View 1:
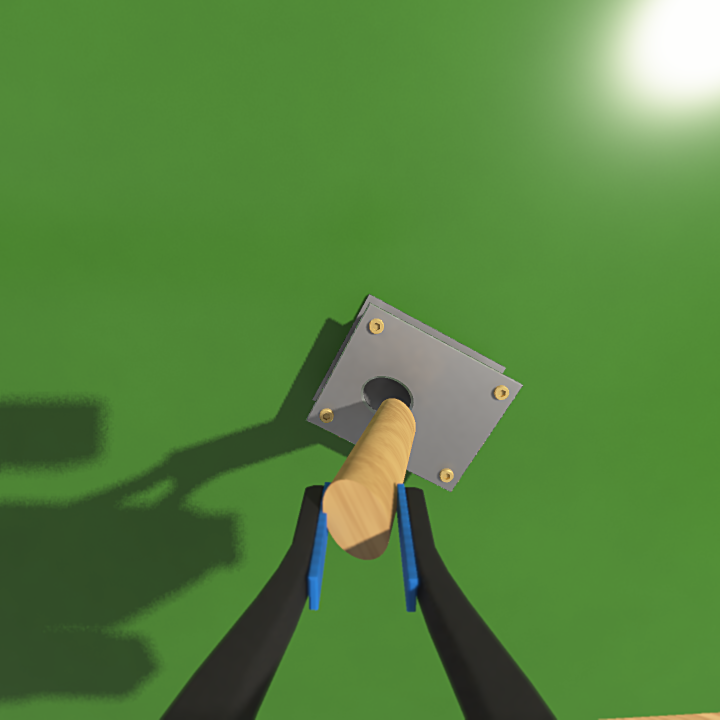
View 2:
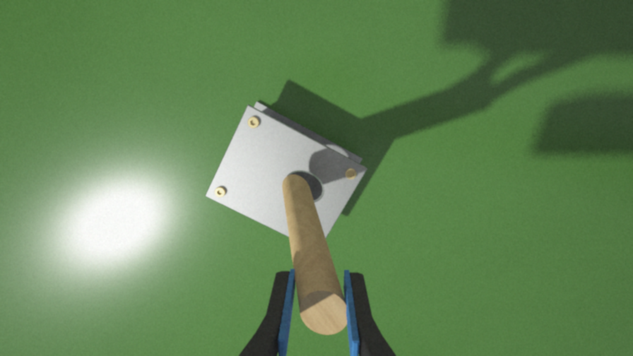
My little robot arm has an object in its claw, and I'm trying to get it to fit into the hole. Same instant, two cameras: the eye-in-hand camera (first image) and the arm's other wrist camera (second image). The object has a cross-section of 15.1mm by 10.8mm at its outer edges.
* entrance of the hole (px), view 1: (387, 397)
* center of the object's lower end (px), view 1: (397, 420)
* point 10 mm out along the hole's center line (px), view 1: (388, 409)
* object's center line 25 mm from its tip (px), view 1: (386, 445)
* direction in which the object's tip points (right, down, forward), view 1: [0.19, -0.13, 0.97]
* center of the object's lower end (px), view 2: (296, 190)
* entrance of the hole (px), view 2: (304, 187)
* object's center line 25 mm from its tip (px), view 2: (303, 221)
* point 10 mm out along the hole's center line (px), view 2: (303, 194)
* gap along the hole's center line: 13.0 mm
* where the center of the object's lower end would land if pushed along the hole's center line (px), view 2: (298, 181)
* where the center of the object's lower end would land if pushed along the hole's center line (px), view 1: (394, 405)
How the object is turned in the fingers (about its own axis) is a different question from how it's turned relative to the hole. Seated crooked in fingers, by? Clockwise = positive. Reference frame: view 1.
-27.4°
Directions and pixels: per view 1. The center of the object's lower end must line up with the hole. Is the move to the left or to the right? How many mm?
2.2 mm left
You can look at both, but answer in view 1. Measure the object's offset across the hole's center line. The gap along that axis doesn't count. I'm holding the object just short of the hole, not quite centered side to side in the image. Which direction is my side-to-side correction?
Leftward.
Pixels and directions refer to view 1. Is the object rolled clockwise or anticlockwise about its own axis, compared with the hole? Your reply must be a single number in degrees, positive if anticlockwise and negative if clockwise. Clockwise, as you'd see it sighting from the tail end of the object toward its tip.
-34.3
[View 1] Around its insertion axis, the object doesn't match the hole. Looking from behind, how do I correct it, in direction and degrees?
Counter-clockwise by 34.3°
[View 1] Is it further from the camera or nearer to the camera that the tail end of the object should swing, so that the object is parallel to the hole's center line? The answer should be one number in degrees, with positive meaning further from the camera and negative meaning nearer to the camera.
9.7
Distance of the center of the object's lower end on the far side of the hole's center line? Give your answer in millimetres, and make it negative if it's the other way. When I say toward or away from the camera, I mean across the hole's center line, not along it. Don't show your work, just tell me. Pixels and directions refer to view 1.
3.1
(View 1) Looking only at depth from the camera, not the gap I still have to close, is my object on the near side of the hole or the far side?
It's on the far side.
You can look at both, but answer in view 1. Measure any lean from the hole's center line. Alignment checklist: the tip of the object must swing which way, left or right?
left
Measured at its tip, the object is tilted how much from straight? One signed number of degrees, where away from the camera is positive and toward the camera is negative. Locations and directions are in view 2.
-6.2°
